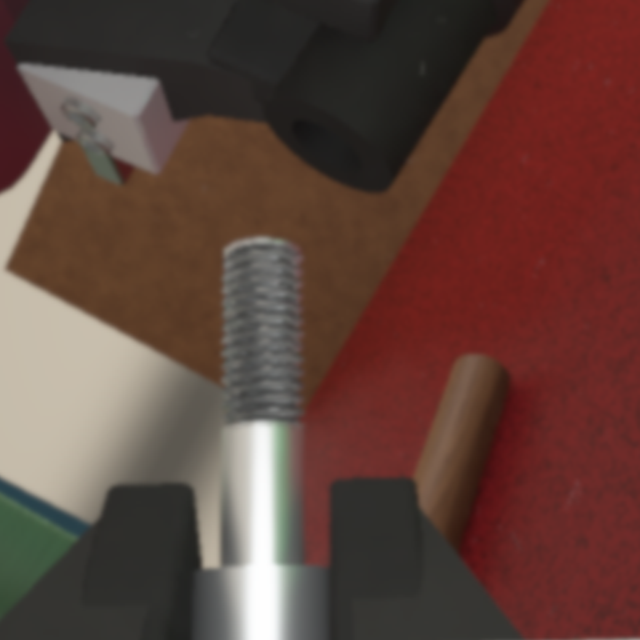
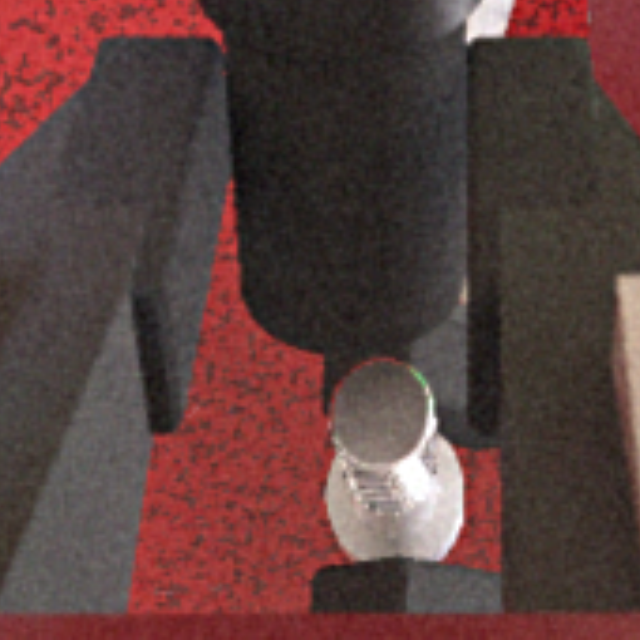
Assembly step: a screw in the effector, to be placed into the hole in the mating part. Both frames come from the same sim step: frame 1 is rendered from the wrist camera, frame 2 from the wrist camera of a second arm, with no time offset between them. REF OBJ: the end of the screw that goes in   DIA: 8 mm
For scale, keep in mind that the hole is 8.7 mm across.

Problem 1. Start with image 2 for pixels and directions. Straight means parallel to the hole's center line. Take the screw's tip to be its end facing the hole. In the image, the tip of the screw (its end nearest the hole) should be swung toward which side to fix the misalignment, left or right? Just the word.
right
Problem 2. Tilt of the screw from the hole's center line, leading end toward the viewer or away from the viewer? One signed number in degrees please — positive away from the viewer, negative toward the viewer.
-32
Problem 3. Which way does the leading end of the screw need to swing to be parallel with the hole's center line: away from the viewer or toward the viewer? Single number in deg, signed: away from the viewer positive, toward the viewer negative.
32
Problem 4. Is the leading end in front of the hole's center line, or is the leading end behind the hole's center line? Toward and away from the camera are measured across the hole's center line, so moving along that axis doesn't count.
behind
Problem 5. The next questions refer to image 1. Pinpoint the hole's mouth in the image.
(326, 146)
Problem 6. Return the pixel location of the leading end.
(262, 250)
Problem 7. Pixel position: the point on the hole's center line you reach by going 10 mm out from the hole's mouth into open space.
(276, 223)
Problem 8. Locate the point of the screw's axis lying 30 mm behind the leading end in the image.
(262, 563)
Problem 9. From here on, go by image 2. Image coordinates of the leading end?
(381, 412)
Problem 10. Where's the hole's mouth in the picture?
(353, 272)
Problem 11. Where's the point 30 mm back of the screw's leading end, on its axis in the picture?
(394, 489)
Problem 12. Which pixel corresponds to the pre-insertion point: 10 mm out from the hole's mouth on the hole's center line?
(357, 382)
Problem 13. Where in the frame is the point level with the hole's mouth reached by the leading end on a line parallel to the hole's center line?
(377, 264)
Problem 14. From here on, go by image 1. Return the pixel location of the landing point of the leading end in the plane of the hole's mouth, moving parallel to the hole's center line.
(333, 143)
